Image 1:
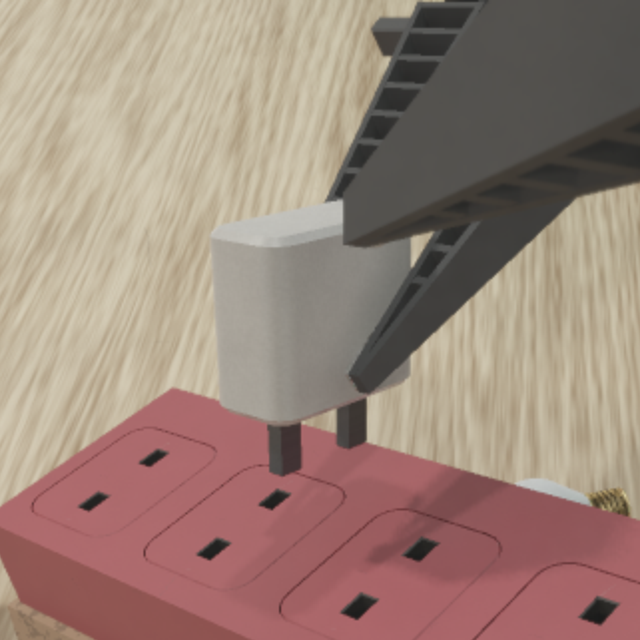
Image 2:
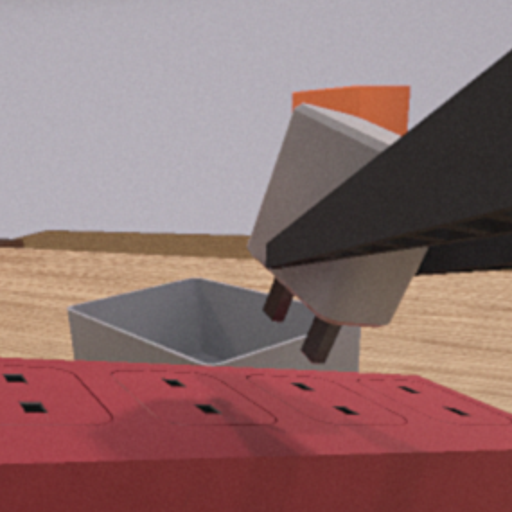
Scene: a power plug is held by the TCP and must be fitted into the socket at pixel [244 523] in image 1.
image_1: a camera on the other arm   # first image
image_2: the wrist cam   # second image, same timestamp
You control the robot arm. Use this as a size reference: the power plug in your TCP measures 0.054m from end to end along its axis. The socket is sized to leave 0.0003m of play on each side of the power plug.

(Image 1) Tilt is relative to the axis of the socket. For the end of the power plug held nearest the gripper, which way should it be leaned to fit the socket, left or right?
left
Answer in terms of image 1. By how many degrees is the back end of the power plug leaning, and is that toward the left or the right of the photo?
13°, toward the right.
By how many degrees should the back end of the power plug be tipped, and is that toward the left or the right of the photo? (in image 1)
13°, toward the left.
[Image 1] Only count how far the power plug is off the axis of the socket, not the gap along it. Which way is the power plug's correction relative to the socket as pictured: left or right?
Left
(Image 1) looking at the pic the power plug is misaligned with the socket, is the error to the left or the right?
to the right
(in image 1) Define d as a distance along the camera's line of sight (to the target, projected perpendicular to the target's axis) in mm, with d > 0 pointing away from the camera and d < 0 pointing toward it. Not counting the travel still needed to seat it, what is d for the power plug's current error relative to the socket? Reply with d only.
-13.1
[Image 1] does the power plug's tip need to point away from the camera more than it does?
yes
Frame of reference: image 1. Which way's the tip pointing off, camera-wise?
Toward the camera.
